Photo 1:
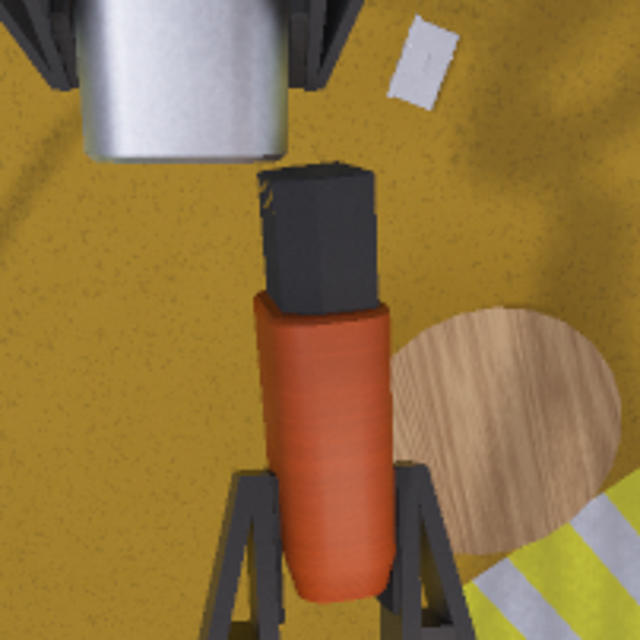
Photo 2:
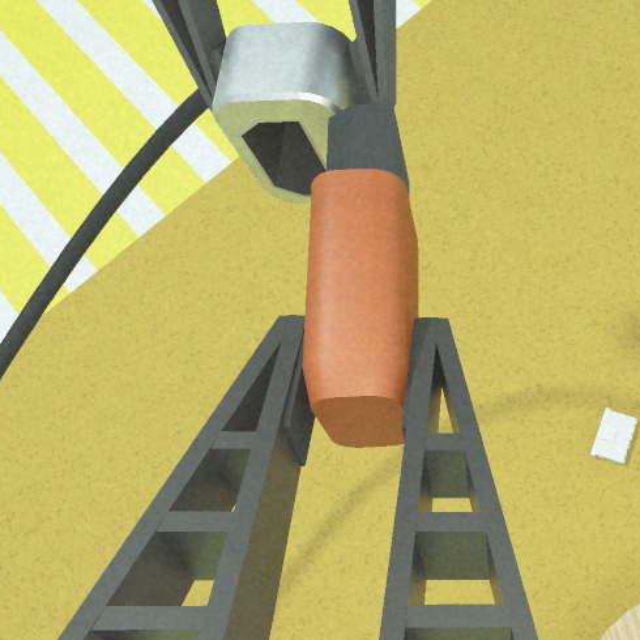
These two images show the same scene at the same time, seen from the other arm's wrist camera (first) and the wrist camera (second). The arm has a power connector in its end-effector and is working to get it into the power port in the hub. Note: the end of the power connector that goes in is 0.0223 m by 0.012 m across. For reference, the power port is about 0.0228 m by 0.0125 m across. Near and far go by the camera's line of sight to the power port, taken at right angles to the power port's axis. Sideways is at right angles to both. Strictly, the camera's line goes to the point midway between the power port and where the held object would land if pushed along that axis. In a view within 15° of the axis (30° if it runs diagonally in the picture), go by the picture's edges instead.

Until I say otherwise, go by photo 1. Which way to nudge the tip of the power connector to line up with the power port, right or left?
Left

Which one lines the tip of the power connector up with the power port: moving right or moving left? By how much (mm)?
Left, 18 mm

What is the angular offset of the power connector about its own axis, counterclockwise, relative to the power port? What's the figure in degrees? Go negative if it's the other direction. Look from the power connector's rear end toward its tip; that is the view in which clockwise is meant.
-7

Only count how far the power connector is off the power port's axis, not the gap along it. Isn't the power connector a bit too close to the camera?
Yes

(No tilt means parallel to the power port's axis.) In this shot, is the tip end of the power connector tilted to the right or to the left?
It's tilted to the left.

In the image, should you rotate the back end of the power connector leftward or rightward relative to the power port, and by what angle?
Leftward, 5°

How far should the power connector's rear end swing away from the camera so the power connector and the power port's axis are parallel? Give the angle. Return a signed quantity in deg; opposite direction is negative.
0
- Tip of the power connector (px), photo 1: [310, 170]
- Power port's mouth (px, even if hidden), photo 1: [172, 154]
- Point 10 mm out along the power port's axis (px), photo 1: [175, 235]
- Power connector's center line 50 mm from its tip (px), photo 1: [330, 529]
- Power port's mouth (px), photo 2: [289, 161]
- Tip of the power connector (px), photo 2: [369, 145]
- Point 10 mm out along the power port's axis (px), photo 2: [282, 203]
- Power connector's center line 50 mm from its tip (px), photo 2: [365, 386]
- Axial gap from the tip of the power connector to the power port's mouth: 2 mm
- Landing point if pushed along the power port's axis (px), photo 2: [370, 138]
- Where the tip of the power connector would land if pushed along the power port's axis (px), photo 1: [310, 157]

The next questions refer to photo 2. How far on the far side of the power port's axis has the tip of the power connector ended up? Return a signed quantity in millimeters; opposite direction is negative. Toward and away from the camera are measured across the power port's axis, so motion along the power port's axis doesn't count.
-13

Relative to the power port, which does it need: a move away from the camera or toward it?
away
